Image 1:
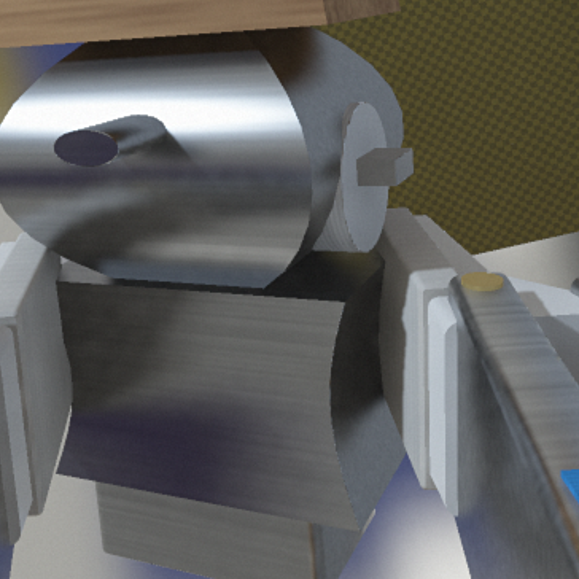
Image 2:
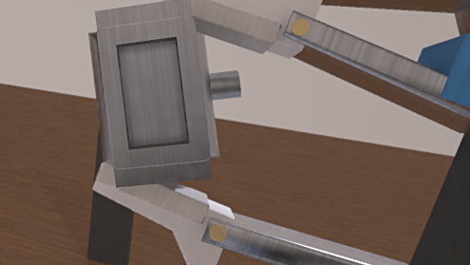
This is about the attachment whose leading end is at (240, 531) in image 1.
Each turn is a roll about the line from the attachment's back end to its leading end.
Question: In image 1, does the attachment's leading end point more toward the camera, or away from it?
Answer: away

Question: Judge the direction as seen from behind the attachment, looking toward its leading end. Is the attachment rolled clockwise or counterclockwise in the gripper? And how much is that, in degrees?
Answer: 28° clockwise

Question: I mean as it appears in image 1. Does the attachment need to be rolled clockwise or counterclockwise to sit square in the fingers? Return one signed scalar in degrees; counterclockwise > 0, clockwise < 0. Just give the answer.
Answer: 28
